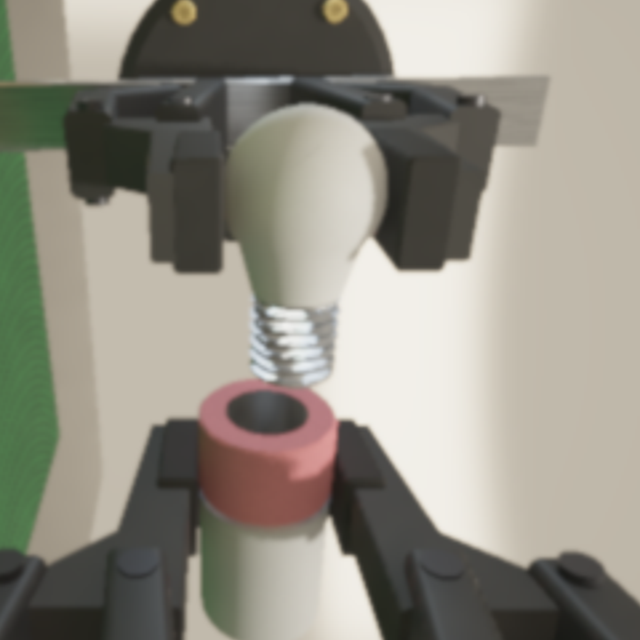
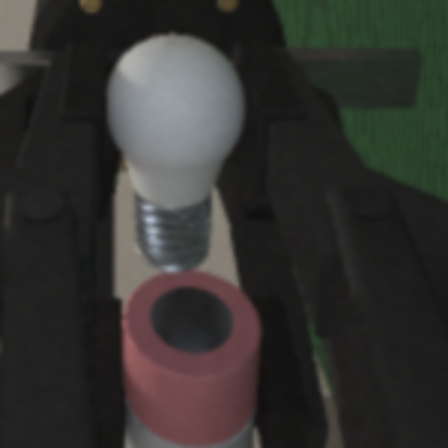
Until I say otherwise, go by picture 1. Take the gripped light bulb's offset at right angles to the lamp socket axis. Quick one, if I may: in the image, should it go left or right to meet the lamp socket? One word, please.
left

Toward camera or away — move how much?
4 mm away from the camera.

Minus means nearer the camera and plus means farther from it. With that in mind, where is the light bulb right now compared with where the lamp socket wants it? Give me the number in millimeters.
-4 mm

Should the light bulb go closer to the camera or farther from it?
Farther
